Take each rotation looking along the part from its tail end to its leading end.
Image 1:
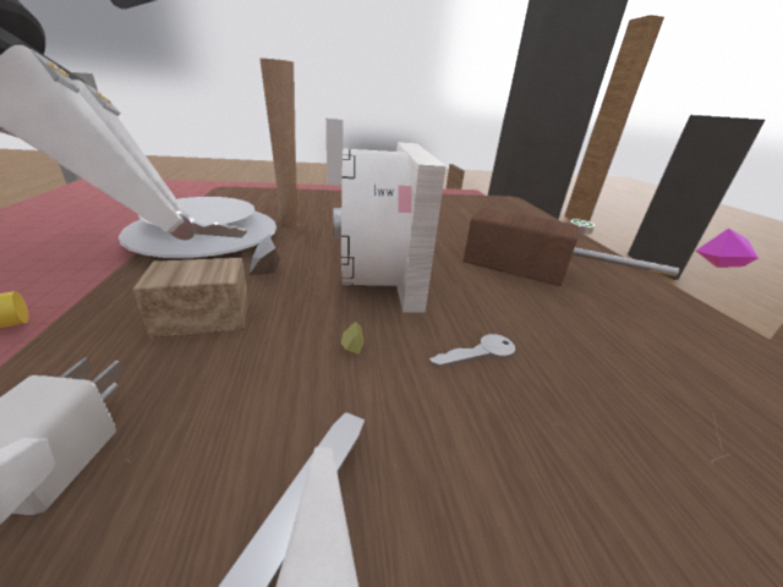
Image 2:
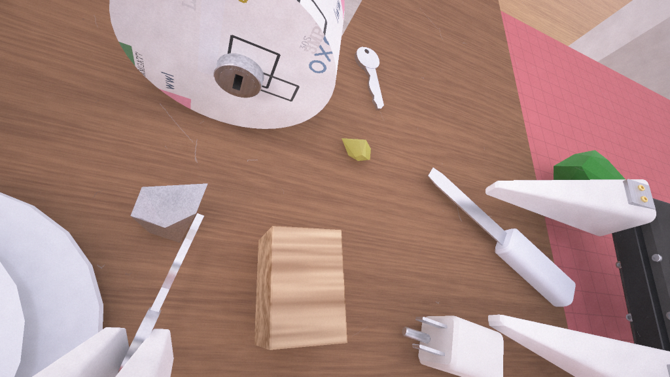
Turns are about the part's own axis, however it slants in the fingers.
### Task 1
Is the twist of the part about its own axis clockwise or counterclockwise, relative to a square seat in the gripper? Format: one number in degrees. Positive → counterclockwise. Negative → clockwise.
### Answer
-24
